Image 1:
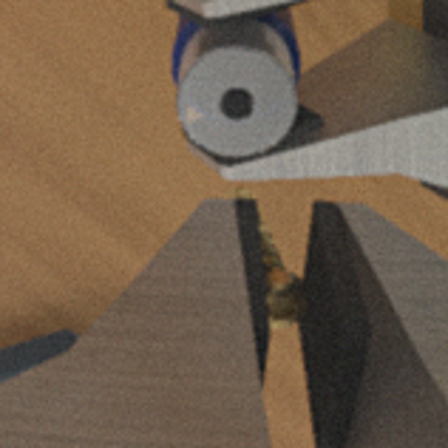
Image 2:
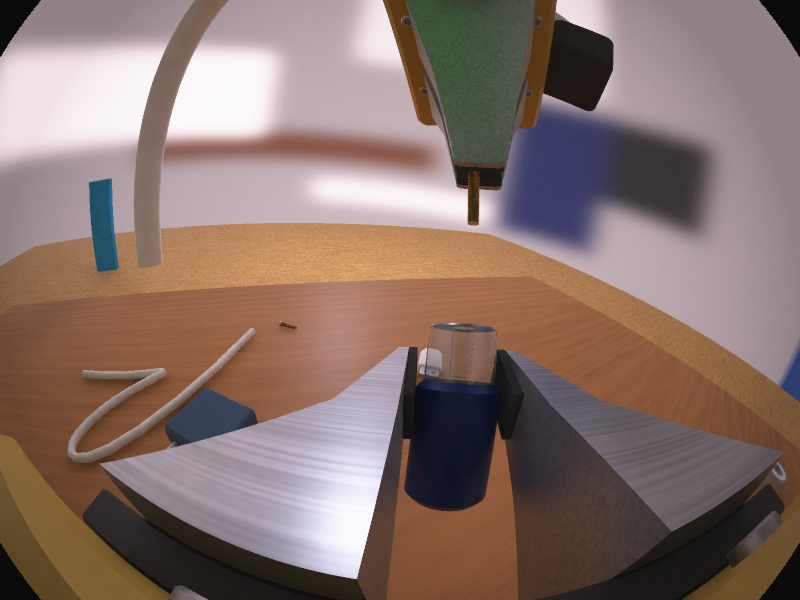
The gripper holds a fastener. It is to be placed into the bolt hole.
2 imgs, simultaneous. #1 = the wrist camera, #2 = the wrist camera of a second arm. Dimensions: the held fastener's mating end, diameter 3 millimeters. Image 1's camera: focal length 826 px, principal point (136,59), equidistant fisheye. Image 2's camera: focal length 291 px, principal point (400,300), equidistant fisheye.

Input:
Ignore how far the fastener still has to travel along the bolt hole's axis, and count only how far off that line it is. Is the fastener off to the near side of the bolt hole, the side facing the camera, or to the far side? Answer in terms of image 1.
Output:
near
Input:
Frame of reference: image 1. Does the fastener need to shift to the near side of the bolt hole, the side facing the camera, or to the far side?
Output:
far
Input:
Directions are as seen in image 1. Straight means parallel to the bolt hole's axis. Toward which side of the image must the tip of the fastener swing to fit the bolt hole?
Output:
Right
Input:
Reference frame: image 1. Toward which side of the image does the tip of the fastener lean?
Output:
Left
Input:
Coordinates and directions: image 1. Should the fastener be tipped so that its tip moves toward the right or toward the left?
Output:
Its tip should move toward the right.
